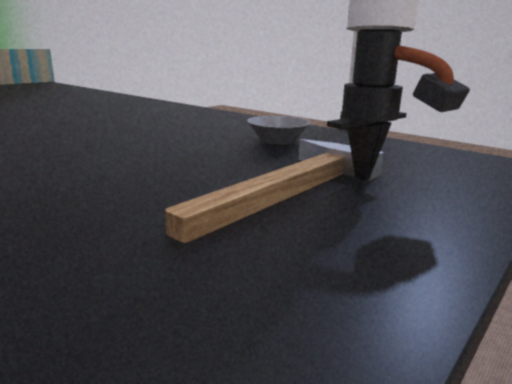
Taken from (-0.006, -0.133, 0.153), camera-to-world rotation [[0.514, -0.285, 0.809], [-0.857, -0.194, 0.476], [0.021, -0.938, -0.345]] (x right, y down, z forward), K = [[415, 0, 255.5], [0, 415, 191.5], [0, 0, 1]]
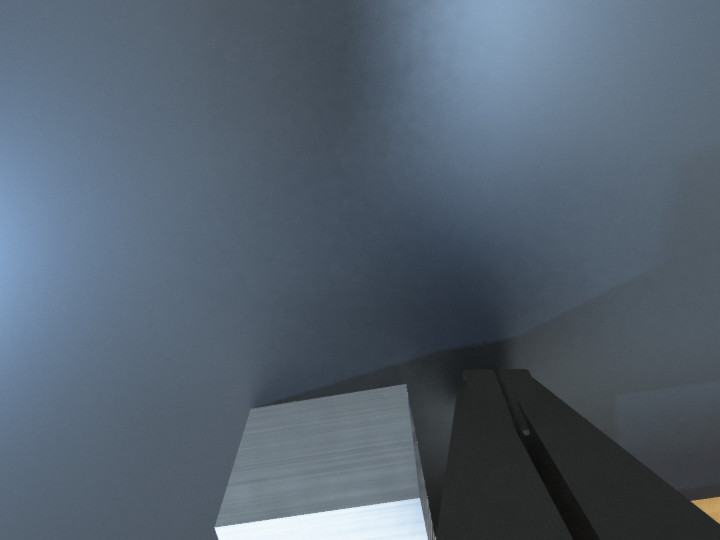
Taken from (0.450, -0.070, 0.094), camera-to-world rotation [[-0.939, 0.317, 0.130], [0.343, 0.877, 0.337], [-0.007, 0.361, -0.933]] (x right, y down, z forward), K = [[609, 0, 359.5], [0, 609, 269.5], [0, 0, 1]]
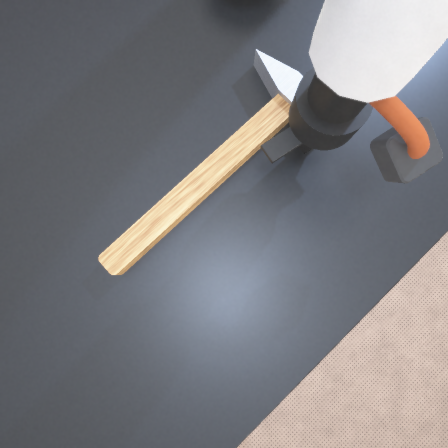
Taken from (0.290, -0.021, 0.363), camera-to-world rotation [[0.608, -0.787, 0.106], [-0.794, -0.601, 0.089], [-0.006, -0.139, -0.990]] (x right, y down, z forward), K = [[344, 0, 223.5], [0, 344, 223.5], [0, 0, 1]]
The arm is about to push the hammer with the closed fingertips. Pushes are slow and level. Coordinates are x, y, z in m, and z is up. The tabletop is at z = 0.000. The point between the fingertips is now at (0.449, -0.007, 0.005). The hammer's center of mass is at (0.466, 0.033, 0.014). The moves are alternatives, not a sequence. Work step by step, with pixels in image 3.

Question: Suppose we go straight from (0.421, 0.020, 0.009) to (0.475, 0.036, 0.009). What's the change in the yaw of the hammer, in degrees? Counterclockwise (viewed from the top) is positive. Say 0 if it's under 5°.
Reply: Center of mass: (285, 109)
Path: (270, 151) to (287, 104)
The line of the push goes through the center of mass.
The fingertip meets that side 64° from head-on, so it slides along it, and the force ends up left of the center of mass.
That turns it clockwise.
Answer: -10

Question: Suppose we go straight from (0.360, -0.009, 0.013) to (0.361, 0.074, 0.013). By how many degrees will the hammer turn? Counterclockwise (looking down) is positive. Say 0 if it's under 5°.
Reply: Center of mass: (285, 109)
Path: (257, 210) to (194, 163)
Looking along the push, its line passes 0.106 m left of the center of mass.
Pushing on the left turns it clockwise.
Answer: -18

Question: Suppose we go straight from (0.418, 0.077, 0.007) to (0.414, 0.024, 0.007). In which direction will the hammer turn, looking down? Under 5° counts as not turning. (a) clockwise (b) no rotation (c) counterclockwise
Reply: Center of mass: (285, 109)
Path: (225, 123) to (263, 154)
Looking along the push, its line passes 0.051 m right of the center of mass.
Pushing on the right turns it counterclockwise.
Answer: c

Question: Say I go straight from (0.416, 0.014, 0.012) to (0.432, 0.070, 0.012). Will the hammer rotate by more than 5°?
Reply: Center of mass: (285, 109)
Path: (272, 156) to (238, 114)
Looking along the push, its line passes 0.043 m left of the center of mass.
Pushing on the left turns it clockwise.
Answer: Yes

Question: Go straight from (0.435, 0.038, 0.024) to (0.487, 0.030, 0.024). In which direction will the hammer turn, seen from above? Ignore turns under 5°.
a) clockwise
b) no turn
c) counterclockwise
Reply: Center of mass: (285, 109)
Path: (265, 124) to (301, 92)
The line of the push goes through the center of mass.
That leaves almost no lever to turn it.
Answer: b
